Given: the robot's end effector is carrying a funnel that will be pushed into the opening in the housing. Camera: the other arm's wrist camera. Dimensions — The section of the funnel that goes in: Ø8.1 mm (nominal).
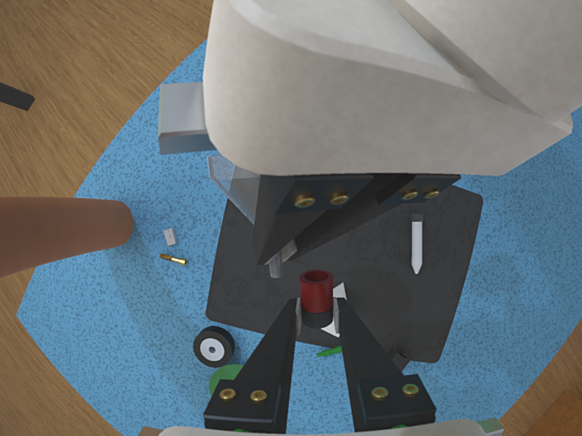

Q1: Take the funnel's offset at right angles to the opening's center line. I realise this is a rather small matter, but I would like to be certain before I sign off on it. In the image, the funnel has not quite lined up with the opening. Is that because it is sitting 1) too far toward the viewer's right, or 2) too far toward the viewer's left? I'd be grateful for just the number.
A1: 2

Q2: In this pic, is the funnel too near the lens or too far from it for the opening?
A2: Too far
